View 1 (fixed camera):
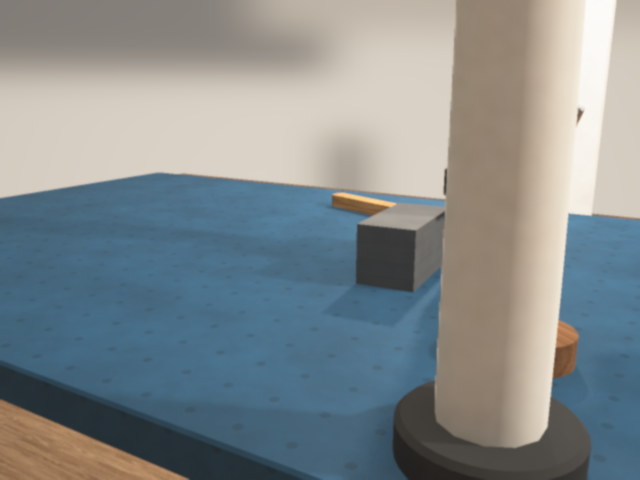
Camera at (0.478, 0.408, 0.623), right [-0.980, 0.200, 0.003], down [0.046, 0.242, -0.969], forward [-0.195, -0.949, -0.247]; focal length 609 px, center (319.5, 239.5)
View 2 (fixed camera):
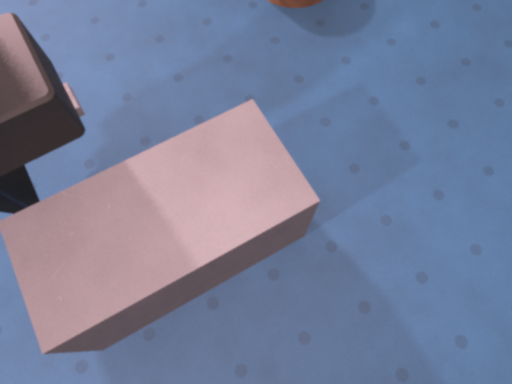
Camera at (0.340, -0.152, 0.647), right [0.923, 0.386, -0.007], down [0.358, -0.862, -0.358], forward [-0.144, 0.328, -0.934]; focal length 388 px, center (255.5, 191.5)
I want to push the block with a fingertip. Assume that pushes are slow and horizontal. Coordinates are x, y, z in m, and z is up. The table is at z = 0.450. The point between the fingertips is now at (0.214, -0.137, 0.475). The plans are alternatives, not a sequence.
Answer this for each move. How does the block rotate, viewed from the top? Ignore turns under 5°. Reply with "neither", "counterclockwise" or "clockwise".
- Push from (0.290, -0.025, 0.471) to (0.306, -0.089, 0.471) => clockwise
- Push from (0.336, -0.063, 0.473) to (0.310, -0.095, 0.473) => neither
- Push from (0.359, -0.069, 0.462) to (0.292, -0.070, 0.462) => counterclockwise
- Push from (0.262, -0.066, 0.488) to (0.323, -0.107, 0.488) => clockwise
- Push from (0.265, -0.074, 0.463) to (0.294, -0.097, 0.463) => clockwise
